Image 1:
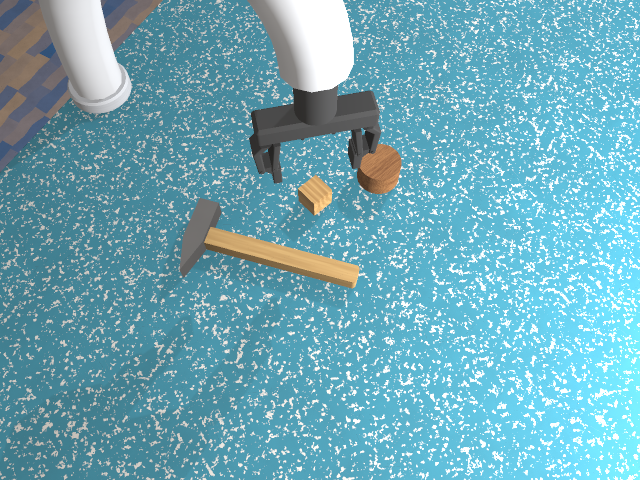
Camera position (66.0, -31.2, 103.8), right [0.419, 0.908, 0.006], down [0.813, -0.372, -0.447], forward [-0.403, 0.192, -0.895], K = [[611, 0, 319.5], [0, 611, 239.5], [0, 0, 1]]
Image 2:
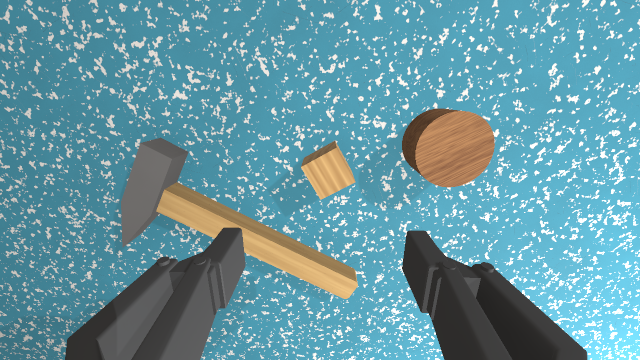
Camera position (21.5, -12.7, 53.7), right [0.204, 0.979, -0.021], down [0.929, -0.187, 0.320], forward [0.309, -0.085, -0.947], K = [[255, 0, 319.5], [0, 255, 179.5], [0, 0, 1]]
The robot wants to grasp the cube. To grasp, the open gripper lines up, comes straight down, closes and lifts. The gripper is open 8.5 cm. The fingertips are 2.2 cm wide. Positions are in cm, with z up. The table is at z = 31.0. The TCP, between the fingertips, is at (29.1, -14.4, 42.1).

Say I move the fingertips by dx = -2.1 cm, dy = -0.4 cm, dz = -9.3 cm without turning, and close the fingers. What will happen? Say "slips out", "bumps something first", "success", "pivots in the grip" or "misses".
success

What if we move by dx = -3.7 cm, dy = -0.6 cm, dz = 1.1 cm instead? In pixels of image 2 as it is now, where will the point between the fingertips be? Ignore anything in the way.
(294, 196)

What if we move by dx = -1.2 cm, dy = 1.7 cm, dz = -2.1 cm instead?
(347, 207)
